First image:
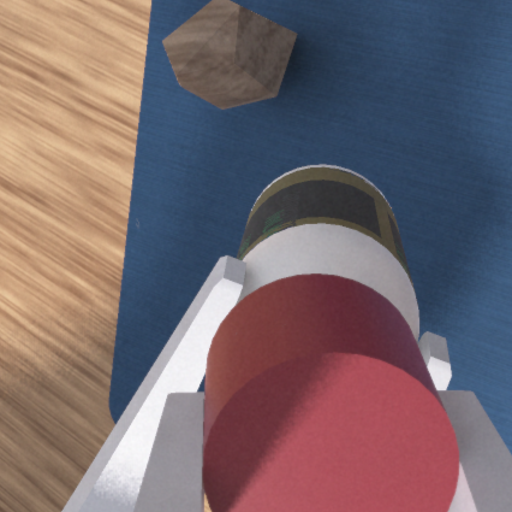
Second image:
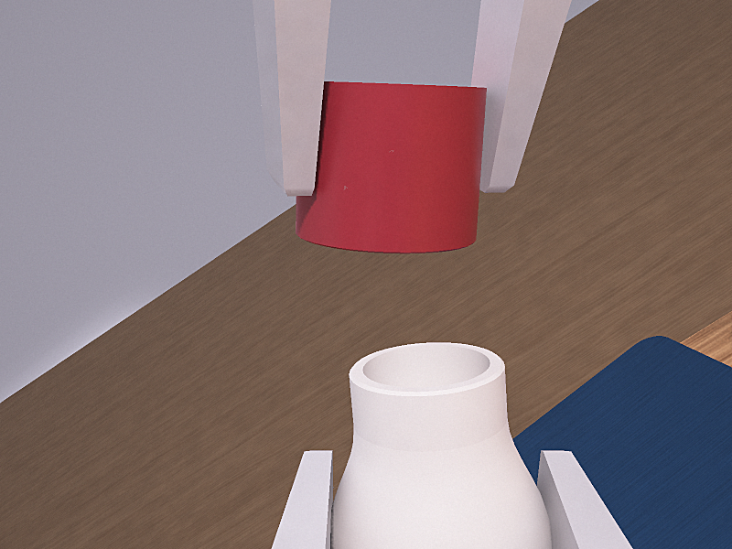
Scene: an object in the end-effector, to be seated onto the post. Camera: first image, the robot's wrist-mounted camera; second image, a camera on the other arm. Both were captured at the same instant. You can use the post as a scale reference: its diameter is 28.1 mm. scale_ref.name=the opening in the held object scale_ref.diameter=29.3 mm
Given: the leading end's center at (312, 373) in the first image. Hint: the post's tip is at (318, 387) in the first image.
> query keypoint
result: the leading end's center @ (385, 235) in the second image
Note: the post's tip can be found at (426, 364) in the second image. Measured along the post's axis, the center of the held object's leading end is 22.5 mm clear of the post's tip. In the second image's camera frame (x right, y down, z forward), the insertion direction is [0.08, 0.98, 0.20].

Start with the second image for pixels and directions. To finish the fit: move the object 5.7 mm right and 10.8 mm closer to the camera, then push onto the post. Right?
Not yet. Tilt the object's rear end 7 degrees left, pivoting on its leading end. Then make that move, and push it straight on.
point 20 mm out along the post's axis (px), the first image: (317, 437)
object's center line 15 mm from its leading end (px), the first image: (321, 421)
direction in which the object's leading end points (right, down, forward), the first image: [0.00, -0.27, 0.96]
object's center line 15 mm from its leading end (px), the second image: (388, 155)
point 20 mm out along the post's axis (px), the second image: (418, 256)
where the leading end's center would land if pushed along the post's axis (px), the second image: (394, 349)
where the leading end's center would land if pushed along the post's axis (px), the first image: (314, 323)

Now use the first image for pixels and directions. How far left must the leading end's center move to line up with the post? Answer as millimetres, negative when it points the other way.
-1.0
